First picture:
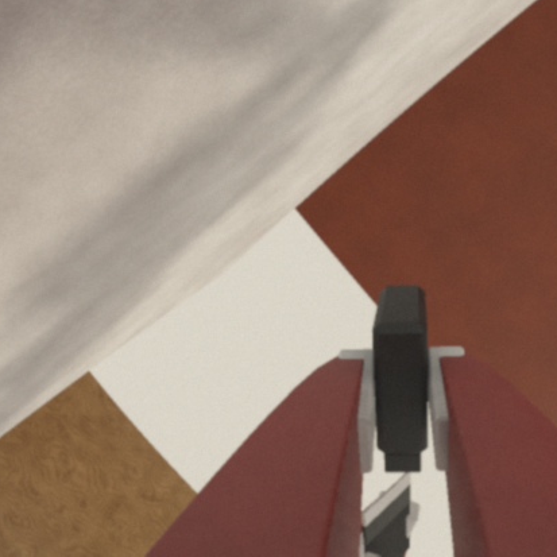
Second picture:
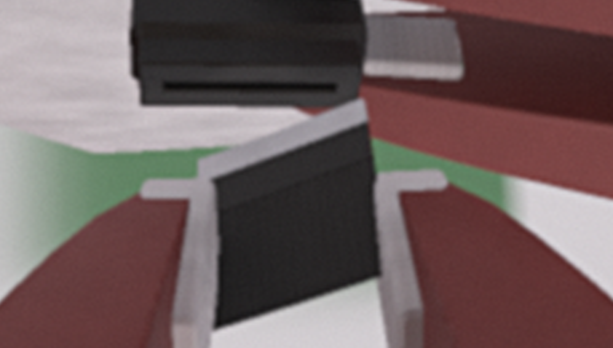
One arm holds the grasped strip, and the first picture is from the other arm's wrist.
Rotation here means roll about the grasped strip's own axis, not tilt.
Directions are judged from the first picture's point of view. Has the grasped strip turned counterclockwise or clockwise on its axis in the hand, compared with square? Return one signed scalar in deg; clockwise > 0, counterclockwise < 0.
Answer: 23.1

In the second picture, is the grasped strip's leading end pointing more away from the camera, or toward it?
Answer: Away

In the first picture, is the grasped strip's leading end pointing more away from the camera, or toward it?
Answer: Toward

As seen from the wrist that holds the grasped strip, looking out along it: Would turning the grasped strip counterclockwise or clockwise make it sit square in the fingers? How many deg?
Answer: 23.1° clockwise
